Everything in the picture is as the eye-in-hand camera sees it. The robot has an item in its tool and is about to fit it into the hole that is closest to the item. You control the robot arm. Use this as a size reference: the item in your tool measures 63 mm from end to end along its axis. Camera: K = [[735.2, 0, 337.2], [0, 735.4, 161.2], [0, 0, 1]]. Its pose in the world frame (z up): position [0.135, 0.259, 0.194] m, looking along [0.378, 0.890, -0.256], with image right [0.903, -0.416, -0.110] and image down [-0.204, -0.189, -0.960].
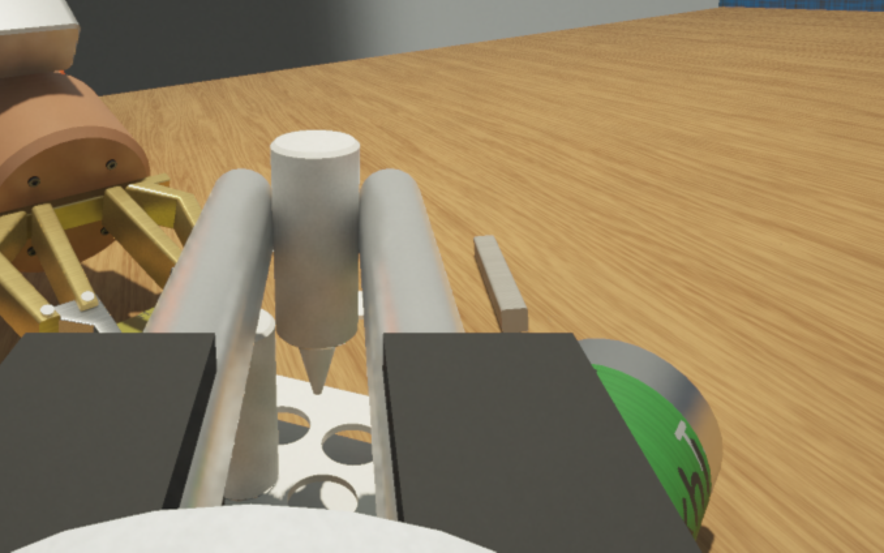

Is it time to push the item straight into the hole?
Yes. It's lined up and straight, so guide it straight in.
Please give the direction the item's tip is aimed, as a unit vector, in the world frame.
[-0.08, 0.09, -0.99]
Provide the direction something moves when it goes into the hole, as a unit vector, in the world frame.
[-0.08, 0.09, -0.99]
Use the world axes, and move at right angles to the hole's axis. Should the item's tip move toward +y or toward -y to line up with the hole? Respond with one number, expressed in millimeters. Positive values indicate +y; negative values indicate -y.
+0.3
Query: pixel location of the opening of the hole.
(322, 499)
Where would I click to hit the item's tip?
(317, 392)
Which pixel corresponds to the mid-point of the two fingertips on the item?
(316, 216)
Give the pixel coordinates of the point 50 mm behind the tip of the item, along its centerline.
(315, 196)
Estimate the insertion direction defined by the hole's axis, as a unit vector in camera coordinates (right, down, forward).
[0.00, 0.95, 0.30]
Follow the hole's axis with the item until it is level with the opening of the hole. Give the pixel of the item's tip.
(318, 501)
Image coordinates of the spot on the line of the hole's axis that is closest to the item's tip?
(321, 390)
